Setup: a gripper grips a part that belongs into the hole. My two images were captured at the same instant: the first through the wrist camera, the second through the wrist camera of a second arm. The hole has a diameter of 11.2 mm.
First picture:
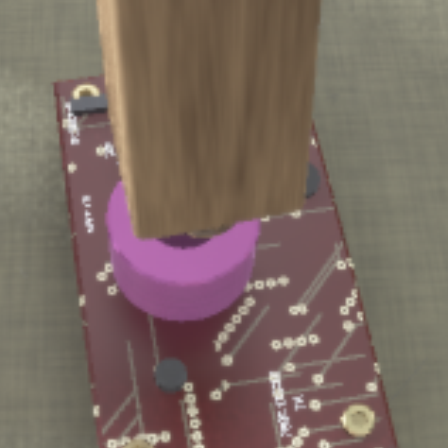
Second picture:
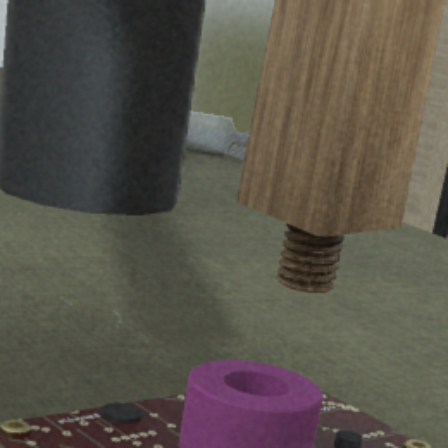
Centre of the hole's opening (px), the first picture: (183, 215)
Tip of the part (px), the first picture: (204, 206)
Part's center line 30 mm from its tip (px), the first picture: (201, 56)
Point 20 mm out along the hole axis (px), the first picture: (185, 138)
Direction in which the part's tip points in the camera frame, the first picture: [0.04, 0.48, 0.88]
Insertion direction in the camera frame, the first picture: [-0.01, 0.46, 0.89]
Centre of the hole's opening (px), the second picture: (256, 383)
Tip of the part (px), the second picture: (304, 283)
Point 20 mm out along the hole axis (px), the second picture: (276, 267)
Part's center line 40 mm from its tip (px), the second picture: (353, 34)
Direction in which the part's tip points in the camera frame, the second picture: [-0.13, 0.90, 0.42]
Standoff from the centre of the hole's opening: 16.4 mm
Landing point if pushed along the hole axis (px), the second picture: (288, 375)
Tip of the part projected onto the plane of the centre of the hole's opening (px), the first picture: (200, 264)
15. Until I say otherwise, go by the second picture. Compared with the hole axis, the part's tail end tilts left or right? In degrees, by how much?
Right, 0.6°
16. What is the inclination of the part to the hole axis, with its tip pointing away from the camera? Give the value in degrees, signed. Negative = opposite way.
2.6
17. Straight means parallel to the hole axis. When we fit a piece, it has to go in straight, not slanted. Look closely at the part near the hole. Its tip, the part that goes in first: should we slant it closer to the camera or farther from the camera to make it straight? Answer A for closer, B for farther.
A
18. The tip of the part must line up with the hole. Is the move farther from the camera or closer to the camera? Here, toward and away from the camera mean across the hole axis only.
Closer
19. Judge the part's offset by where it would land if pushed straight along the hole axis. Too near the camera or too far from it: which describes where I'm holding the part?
Too far from it.
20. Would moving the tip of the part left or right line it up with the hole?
Left
